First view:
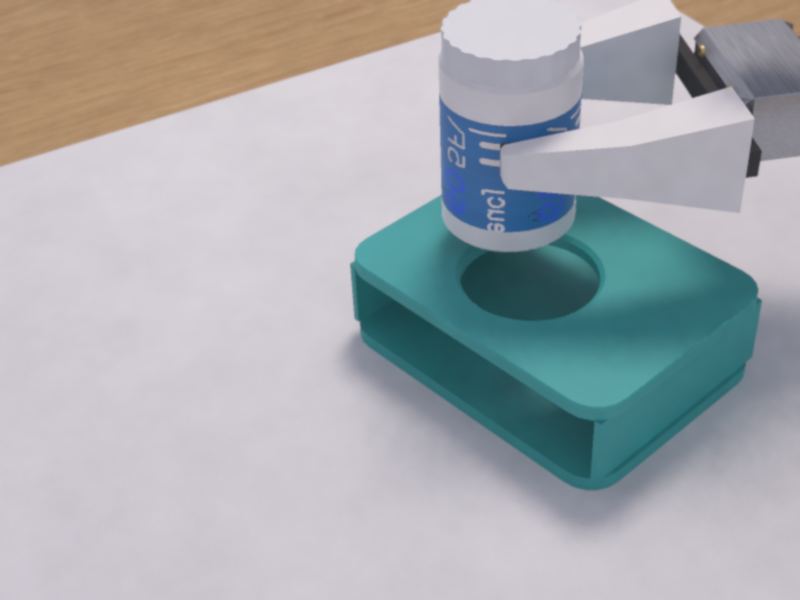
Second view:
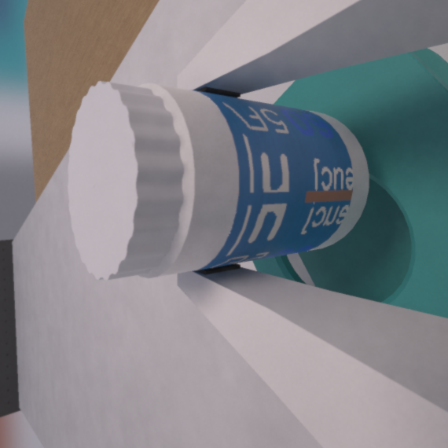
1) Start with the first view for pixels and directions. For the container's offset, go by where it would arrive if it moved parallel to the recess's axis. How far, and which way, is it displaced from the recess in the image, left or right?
10.0 mm left
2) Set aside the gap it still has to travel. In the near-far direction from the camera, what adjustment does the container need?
Move it nearer the camera.
